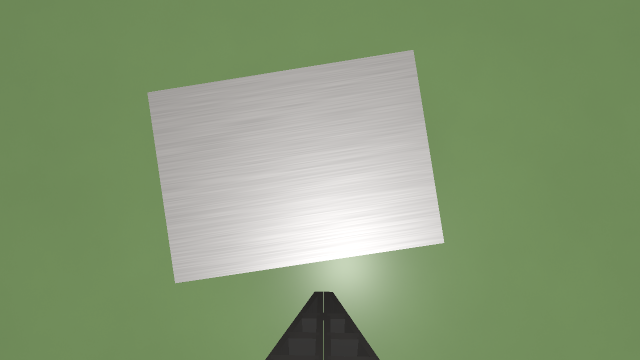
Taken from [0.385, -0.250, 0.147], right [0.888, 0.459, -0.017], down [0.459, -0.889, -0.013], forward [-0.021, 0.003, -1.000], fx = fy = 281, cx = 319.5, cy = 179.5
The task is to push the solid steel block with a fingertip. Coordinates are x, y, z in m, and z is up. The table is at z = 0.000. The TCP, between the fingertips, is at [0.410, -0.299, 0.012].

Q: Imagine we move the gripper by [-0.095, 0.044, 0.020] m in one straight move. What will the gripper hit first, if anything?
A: The solid steel block
